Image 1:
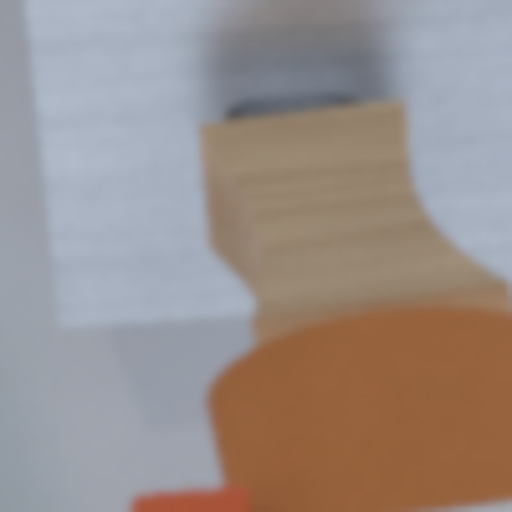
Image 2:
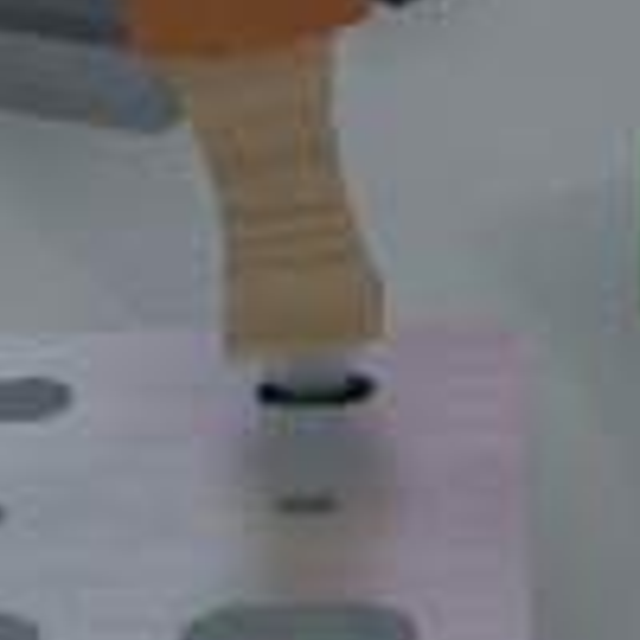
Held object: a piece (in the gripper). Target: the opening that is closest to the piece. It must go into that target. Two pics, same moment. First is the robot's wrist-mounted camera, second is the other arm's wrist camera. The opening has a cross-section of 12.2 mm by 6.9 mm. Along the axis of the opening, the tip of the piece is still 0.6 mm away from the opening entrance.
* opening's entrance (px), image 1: (295, 134)
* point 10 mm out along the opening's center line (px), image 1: (301, 196)
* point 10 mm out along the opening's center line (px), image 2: (310, 297)
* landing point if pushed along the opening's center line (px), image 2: (316, 389)
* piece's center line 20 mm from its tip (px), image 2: (282, 203)
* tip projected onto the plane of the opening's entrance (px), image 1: (294, 137)
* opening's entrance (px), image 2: (315, 390)
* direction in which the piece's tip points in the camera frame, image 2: [0.19, 0.77, 0.62]
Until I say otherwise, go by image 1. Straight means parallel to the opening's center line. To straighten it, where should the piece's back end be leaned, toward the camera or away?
It should be leaned away from the camera.
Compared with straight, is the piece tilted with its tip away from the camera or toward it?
It's tilted with its tip away from the camera.
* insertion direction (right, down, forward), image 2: [0.07, 0.82, 0.57]
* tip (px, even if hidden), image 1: (294, 140)
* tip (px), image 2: (315, 383)
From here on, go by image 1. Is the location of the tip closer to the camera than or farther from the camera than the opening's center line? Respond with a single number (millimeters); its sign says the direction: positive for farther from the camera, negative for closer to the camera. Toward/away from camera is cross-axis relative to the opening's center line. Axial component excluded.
0
